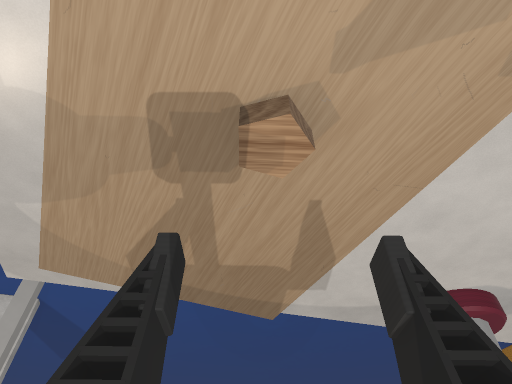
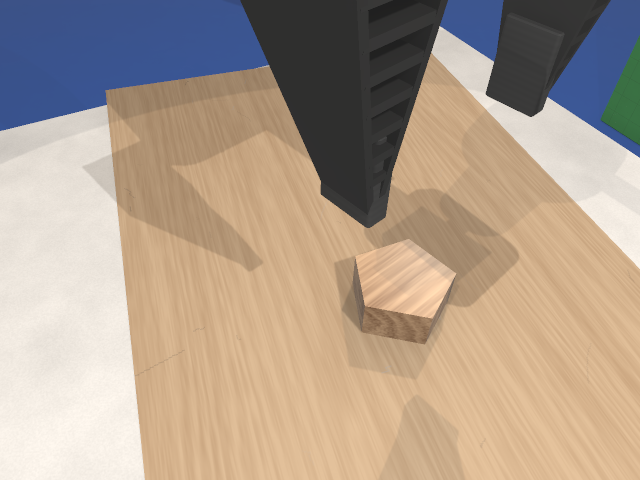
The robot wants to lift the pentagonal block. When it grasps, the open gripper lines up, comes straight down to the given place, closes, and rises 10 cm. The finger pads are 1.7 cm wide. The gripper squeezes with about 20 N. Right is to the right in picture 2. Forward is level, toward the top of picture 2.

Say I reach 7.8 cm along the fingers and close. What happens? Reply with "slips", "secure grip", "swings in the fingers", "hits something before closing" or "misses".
secure grip
